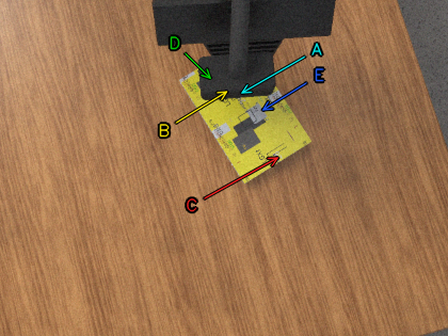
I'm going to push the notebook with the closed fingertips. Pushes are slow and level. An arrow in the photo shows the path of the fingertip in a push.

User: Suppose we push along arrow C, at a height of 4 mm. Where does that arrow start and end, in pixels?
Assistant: From (204, 198) to (277, 157)

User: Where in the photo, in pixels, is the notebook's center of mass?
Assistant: (244, 111)

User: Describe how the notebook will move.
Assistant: It slides, and turns counterclockwise by about 30° (seen from above).
